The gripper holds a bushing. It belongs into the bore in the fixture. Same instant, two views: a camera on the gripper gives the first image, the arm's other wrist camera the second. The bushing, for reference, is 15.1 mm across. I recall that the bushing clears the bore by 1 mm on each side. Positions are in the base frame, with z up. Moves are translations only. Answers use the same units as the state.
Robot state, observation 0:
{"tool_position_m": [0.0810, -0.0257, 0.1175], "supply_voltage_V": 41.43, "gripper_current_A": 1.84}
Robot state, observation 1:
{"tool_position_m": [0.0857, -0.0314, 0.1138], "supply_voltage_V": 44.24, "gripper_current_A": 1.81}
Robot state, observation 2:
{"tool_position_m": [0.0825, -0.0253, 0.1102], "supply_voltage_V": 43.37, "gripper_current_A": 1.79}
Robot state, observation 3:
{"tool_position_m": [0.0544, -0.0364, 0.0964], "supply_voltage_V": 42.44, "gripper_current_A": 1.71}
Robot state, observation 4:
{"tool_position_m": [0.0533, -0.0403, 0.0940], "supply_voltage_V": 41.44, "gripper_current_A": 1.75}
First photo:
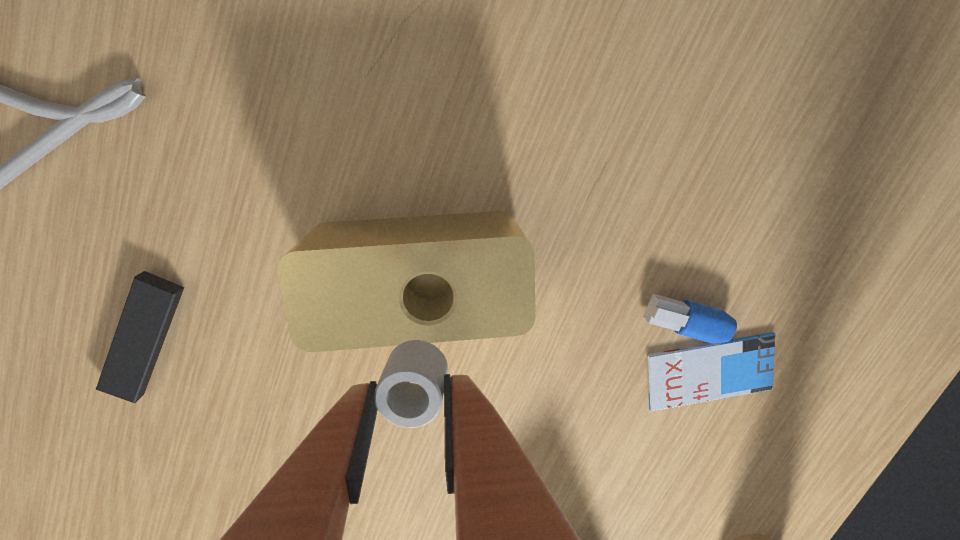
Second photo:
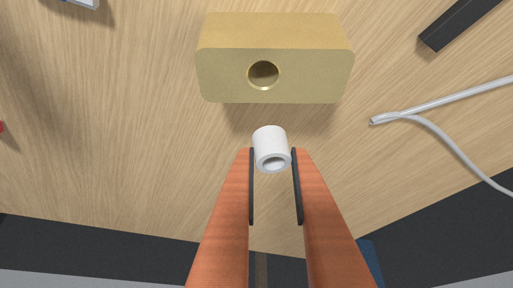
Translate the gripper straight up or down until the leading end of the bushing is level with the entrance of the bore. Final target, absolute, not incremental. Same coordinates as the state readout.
[0.0533, -0.0403, 0.0492]
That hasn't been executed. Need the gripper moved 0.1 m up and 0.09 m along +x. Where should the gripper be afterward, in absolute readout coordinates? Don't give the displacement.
[0.1433, -0.0403, 0.1940]
